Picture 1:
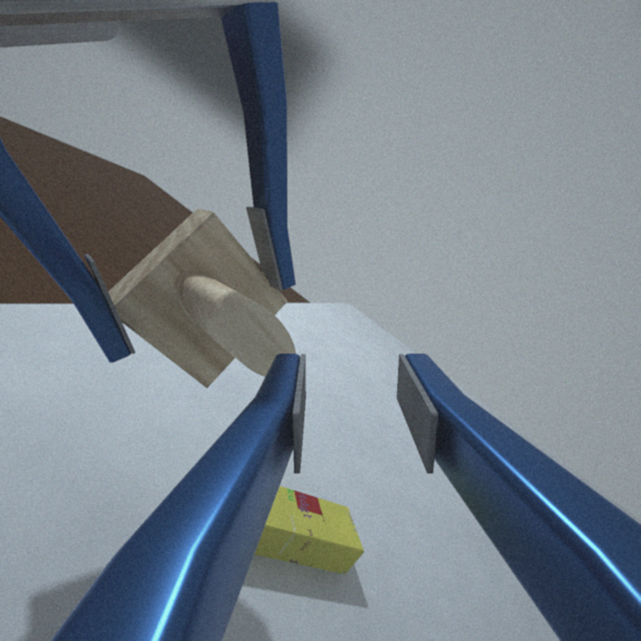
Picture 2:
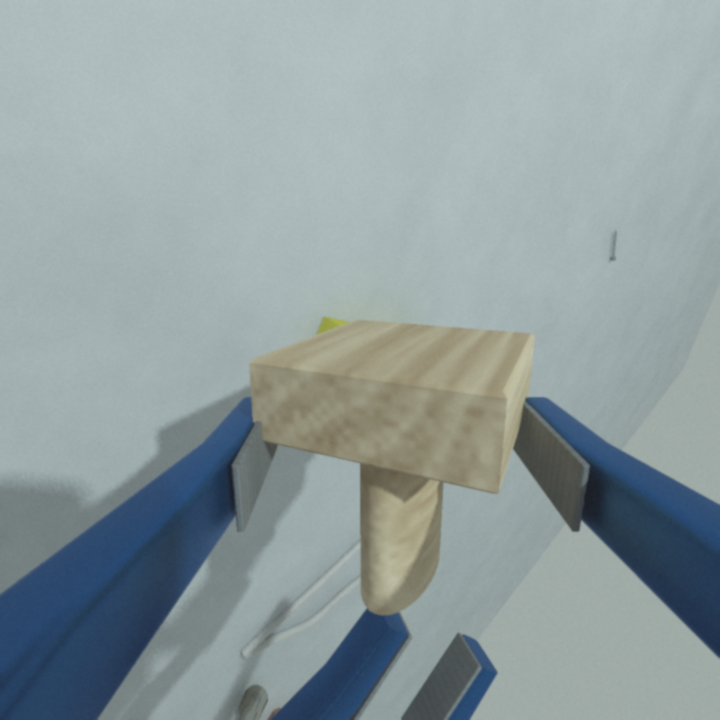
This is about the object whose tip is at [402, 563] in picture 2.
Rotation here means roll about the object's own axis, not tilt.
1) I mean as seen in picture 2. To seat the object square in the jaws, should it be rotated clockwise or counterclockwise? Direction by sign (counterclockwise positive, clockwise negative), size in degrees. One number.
25

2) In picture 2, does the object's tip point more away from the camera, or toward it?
Away
